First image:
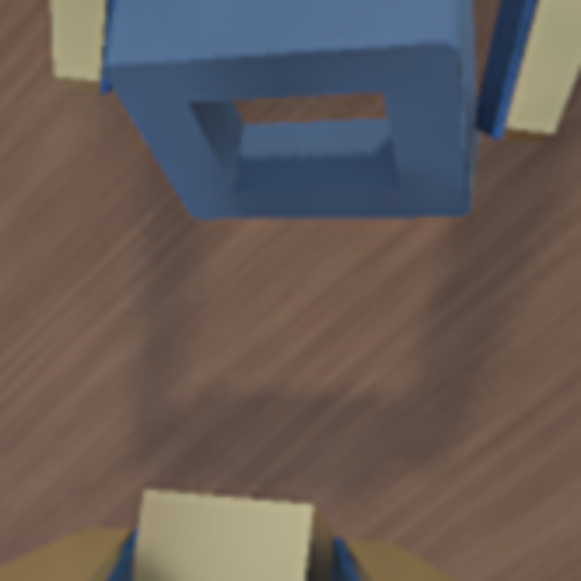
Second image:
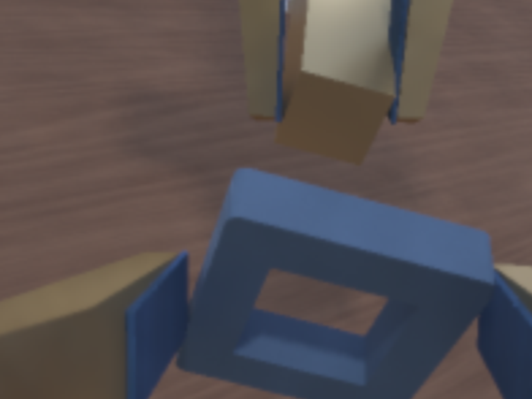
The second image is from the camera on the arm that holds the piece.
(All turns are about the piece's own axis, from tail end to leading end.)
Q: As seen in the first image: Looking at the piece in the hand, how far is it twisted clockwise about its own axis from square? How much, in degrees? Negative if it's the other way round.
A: -18

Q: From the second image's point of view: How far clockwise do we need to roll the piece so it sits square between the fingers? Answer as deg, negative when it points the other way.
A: -18
